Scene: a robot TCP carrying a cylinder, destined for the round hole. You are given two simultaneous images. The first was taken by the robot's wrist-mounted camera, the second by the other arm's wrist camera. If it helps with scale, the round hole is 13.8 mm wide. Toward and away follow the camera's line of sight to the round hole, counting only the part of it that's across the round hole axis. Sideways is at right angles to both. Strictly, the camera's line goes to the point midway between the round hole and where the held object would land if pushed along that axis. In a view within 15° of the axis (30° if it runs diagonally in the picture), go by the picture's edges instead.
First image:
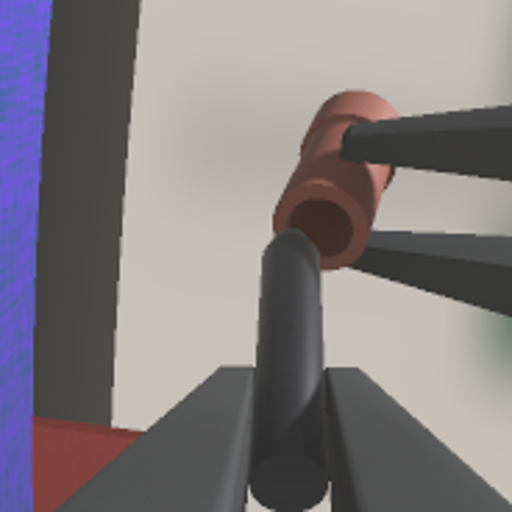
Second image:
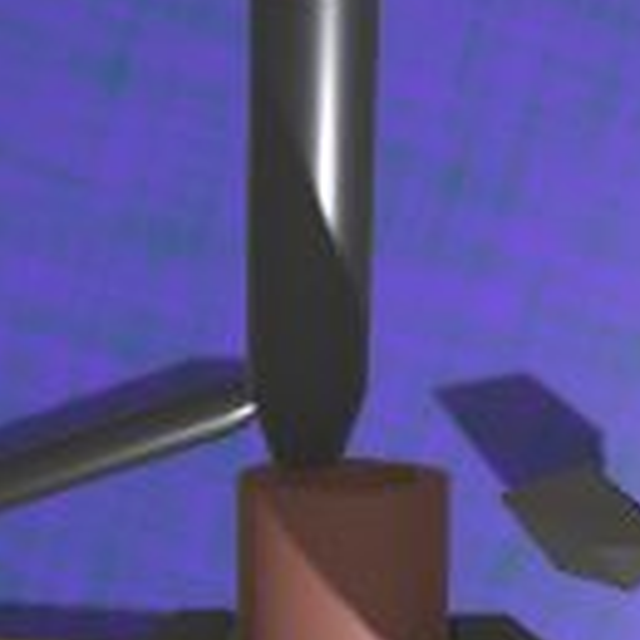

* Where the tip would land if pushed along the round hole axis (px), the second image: [306, 464]
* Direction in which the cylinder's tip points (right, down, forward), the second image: [-0.03, 0.91, 0.41]
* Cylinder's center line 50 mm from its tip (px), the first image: [289, 388]
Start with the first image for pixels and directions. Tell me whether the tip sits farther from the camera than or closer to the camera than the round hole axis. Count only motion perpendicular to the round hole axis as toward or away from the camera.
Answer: Farther
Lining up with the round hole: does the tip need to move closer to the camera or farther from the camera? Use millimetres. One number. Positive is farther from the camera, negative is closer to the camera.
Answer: -5.4
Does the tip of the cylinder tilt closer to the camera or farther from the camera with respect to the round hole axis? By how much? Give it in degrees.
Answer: Farther, 4 degrees
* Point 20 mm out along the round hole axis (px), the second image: [347, 264]
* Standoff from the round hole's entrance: 0.9 mm
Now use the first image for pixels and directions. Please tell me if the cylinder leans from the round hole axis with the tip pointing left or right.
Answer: Left
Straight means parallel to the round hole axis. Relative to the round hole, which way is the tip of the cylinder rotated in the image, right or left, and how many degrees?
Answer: Left, 11 degrees
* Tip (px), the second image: [306, 456]
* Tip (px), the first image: [291, 243]
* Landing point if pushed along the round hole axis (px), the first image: [292, 241]
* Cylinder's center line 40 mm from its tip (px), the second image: [313, 47]
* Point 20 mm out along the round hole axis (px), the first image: [300, 277]
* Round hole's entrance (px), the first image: [320, 228]
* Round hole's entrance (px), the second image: [344, 476]
